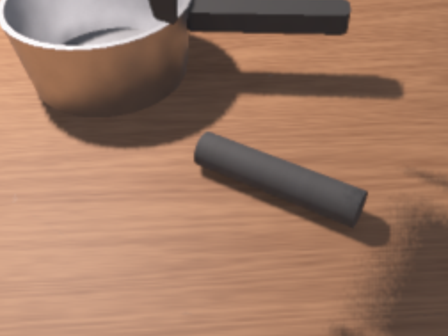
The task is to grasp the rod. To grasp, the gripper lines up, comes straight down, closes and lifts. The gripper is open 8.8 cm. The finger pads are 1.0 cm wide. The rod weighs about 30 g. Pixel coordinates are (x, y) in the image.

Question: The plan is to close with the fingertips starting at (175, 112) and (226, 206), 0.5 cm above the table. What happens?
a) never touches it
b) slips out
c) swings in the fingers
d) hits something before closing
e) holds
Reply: b
